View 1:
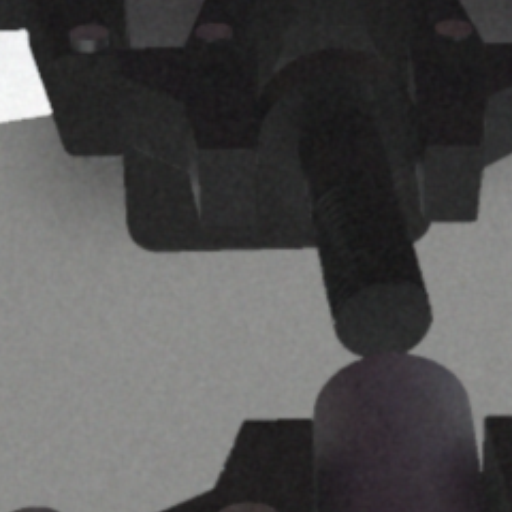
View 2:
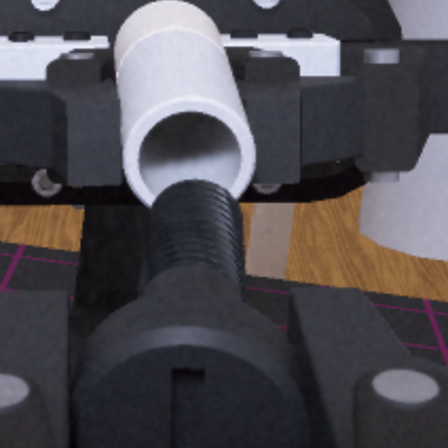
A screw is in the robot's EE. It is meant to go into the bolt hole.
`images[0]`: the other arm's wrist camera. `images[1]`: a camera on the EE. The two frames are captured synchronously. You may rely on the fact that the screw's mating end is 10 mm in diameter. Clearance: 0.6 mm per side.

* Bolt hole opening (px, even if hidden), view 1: (391, 412)
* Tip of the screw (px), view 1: (383, 321)
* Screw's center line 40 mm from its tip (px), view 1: (333, 120)
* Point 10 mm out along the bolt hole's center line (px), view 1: (385, 346)
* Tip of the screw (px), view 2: (195, 221)
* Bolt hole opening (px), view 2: (189, 159)
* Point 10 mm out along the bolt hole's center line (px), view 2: (196, 196)
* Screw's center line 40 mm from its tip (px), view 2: (187, 435)
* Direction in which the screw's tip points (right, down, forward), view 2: [0.08, -0.31, 0.95]
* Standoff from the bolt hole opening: 10.5 mm
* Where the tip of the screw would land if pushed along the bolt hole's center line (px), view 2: (187, 181)
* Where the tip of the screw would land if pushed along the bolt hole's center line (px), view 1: (390, 390)
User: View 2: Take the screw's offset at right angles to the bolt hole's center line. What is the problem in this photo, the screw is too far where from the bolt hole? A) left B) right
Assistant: A
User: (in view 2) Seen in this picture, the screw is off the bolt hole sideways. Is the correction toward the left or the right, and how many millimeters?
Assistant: Toward the right, 0.7 mm
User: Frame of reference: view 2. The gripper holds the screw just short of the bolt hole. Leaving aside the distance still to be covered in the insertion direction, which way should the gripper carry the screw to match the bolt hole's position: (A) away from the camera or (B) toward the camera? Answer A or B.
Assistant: B
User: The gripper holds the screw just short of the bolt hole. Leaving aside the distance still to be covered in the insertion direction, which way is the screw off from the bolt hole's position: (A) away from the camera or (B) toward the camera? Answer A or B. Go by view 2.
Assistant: A
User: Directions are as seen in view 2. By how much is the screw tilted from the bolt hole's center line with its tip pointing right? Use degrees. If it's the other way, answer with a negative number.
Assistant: +5.2
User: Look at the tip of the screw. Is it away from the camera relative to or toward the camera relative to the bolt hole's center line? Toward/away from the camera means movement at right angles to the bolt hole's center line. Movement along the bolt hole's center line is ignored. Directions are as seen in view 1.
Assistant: Toward
